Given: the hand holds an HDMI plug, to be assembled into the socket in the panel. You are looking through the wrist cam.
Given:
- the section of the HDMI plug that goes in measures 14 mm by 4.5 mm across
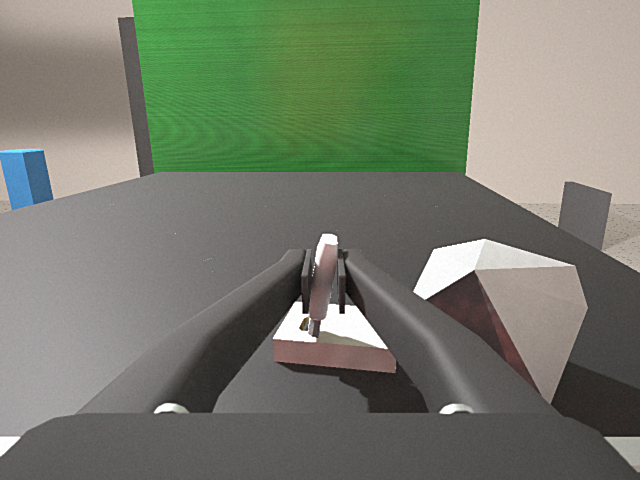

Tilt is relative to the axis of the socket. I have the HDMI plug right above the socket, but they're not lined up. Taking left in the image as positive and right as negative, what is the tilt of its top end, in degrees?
-10°
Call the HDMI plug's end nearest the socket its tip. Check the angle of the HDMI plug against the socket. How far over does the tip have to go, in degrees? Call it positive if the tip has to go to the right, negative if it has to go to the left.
+10°
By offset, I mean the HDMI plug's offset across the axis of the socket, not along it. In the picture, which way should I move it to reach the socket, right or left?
left
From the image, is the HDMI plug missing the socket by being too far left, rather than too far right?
No
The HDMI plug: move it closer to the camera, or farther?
Farther
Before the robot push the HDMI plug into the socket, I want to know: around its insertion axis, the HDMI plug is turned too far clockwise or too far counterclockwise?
Too far counterclockwise
